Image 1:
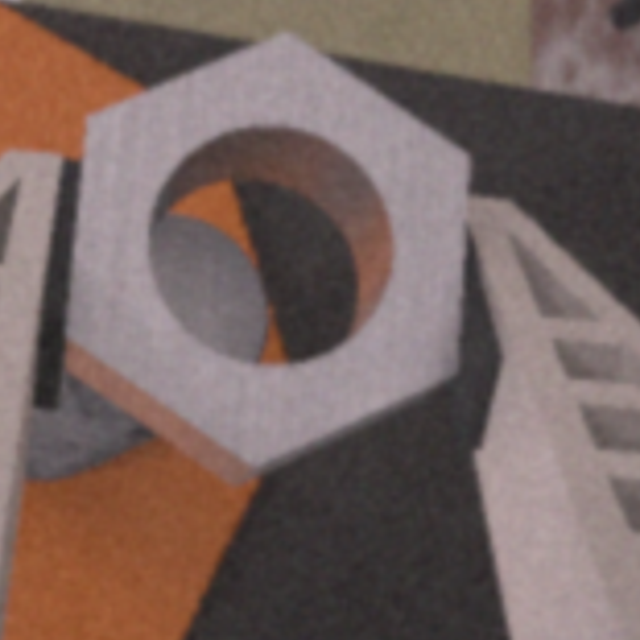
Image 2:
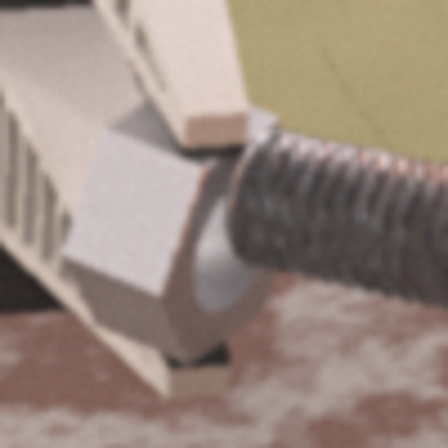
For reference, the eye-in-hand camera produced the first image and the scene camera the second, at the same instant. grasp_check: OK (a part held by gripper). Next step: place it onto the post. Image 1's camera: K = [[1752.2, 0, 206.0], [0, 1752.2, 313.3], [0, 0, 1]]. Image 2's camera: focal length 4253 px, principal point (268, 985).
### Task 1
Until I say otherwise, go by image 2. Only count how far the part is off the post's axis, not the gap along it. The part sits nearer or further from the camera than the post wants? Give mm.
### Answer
Further, 0.6 mm.

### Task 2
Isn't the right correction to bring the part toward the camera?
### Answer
Yes

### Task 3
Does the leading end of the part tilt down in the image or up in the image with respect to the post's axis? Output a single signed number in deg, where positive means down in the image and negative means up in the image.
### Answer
9

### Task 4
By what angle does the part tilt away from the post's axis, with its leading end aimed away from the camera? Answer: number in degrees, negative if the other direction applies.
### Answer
5

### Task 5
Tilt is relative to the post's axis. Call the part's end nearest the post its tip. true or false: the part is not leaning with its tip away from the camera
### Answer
false

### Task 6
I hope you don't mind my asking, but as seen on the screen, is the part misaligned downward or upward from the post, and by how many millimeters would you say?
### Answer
Downward, 5.6 mm

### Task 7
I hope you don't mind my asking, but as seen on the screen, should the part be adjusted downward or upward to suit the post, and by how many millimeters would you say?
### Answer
Upward, 5.6 mm

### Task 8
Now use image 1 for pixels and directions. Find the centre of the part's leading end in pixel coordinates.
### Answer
(249, 286)

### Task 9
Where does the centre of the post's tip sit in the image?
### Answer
(171, 312)

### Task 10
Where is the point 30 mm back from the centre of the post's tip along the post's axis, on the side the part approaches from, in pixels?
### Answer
(293, 221)

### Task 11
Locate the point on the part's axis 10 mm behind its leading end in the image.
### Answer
(265, 256)

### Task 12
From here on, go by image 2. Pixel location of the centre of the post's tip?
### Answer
(259, 196)

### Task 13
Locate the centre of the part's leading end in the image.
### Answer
(235, 242)

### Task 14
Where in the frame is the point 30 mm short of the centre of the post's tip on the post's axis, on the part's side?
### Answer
(45, 150)

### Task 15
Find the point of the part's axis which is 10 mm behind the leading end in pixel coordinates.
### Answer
(162, 213)

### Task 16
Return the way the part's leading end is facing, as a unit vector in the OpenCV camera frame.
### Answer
[0.83, 0.41, -0.38]

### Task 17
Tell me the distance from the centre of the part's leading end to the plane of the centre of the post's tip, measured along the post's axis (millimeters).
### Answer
2.3 mm

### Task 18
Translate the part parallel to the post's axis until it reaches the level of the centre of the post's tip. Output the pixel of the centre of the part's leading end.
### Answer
(252, 246)

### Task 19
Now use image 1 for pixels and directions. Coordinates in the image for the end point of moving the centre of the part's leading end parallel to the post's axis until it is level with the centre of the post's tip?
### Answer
(240, 292)

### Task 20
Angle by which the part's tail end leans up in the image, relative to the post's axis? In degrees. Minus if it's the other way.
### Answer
1

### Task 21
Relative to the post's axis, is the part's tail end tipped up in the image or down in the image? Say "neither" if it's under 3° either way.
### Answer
neither
